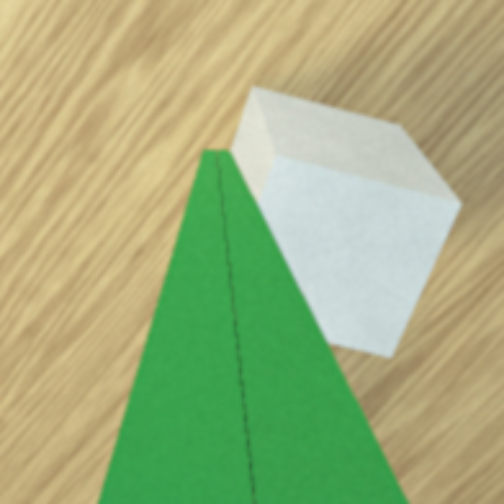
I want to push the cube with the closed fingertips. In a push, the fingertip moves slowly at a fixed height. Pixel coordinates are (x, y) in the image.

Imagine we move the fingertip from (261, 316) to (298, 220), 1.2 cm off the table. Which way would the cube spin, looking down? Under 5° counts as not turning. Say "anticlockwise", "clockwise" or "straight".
straight
